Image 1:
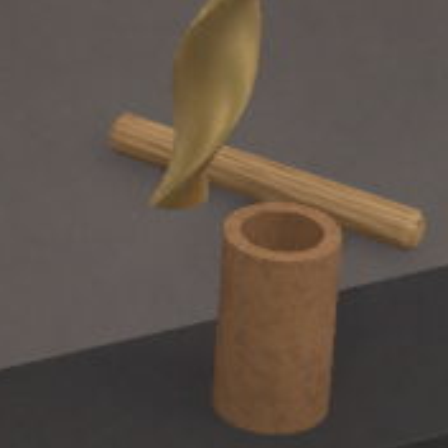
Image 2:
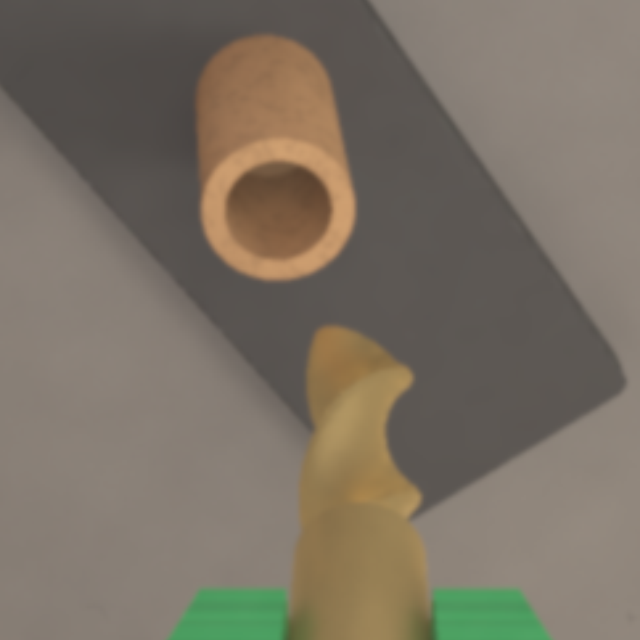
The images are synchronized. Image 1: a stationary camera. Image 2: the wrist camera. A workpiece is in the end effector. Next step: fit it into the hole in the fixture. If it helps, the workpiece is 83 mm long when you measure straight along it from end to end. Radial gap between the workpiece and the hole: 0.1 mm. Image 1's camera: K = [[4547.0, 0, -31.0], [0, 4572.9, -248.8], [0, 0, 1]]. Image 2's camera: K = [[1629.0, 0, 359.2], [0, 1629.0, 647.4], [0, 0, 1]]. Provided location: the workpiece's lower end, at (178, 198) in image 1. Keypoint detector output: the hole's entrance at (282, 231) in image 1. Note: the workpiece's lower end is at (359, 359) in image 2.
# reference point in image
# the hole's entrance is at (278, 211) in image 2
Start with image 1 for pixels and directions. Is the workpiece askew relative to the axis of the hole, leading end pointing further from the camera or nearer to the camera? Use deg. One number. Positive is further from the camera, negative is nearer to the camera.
-5

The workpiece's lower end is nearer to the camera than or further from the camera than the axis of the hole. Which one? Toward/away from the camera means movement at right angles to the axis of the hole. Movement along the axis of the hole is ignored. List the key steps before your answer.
Image 1: leading end at (178, 198), hole at (282, 231)
Image 2: leading end at (359, 359), hole at (278, 211)
Let g be the gap along the axis, d the offset away from image 1's camera, and s the offset to the right in image 1
s ≈ -14.7 mm
In image 1 it looks 3.3 mm out along the axis: 0.87 g + 0.49 d + 0.01 s = 3.3
In image 2 it looks 6.8 mm across the axis (right is positive): -1.0 d + 0.03 s = 6.8
Solving: g = 8.0 mm, d = -7.2 mm
Answer: nearer

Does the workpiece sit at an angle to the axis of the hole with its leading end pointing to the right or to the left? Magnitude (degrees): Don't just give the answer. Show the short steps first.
Leading end at (178, 198)
20 mm back along its center line: (214, 69)
If it were straight, that would be at (186, 70)
The difference has a component of 27.3 px to the right
At about 7.3 px/mm, that's 27.3 / 7.3 = 3.7 mm
Its back end leans asin(3.7 / 20) = 11° that way, so its leading end points to the left
Answer: left, 11°
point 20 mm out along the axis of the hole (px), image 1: (291, 105)
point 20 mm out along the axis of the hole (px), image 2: (290, 305)
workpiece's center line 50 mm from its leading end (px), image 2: (359, 578)
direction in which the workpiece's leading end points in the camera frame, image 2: [0.00, -0.53, 0.85]
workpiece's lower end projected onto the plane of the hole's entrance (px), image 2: (352, 322)
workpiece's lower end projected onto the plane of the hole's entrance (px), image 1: (175, 249)
